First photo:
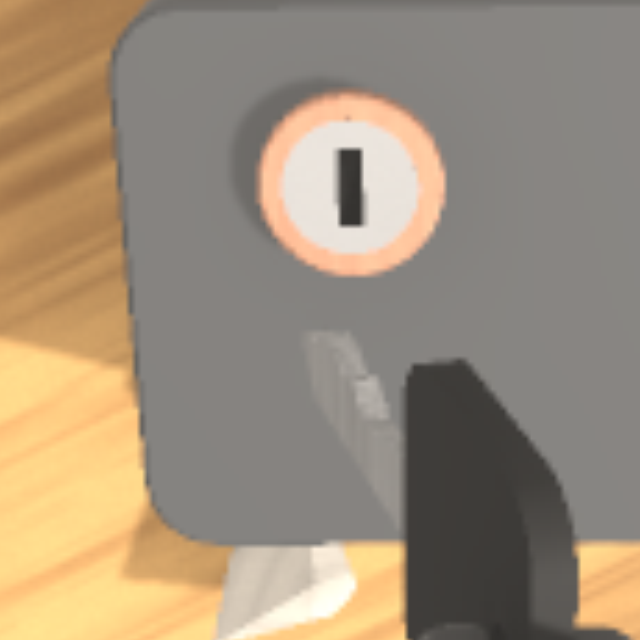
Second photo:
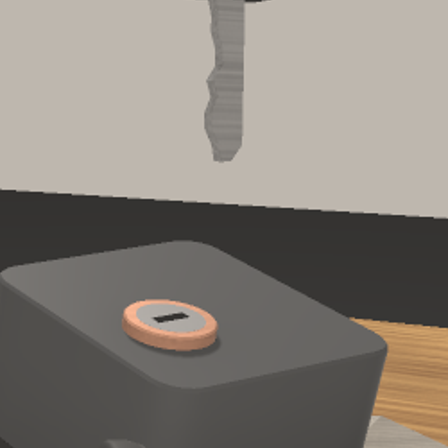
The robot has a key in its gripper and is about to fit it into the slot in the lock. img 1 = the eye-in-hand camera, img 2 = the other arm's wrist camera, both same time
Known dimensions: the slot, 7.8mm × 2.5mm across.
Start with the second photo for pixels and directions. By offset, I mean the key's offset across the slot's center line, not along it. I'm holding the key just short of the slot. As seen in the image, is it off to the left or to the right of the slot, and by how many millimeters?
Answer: To the right, 4.2 mm
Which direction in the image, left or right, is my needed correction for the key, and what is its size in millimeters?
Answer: Left, 4.2 mm
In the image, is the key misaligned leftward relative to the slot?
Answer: No
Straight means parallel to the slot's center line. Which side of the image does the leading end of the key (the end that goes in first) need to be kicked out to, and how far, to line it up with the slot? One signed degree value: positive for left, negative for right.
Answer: 9°
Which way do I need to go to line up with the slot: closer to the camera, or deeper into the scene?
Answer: Closer to the camera.
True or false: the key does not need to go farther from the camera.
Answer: True
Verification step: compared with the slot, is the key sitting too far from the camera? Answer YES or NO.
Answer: YES
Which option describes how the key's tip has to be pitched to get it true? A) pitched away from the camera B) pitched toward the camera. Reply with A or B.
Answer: A
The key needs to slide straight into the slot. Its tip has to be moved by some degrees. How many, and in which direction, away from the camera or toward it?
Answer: 19 degrees, away from the camera.
